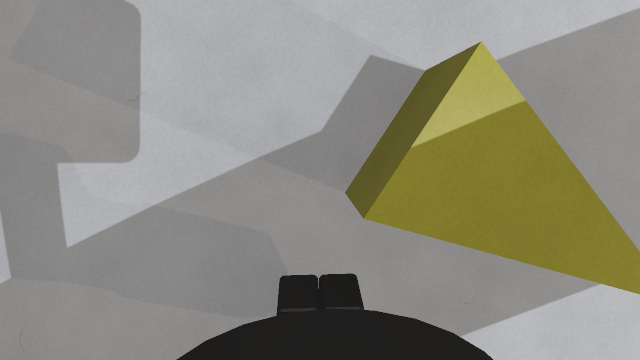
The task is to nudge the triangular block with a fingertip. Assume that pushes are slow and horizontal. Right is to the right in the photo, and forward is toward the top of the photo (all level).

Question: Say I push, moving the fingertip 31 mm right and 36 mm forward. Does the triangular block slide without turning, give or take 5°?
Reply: No
